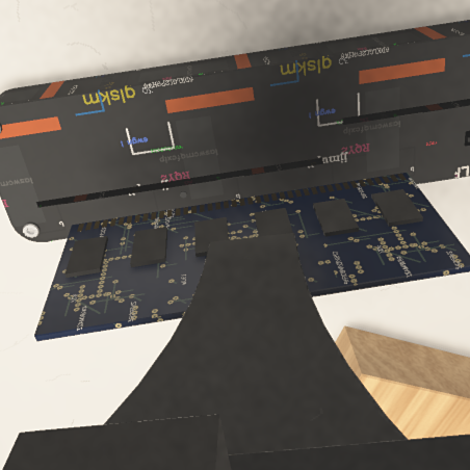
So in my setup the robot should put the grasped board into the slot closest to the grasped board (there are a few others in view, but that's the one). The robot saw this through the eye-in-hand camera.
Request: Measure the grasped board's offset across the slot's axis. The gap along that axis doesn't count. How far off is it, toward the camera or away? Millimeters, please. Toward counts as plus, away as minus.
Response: +6.6 mm
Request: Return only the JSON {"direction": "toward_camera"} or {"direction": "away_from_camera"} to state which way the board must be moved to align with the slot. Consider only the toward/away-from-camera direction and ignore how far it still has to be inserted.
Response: {"direction": "away_from_camera"}
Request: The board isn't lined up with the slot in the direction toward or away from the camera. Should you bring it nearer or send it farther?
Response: Farther
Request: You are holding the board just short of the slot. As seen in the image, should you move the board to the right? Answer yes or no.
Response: No
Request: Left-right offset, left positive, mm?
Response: -15.9 mm
